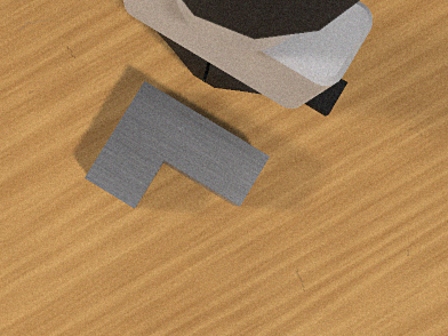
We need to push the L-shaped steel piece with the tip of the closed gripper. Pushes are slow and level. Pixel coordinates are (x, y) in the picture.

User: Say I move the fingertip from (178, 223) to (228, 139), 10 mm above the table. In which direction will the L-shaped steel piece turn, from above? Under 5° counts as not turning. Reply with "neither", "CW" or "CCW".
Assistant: CCW
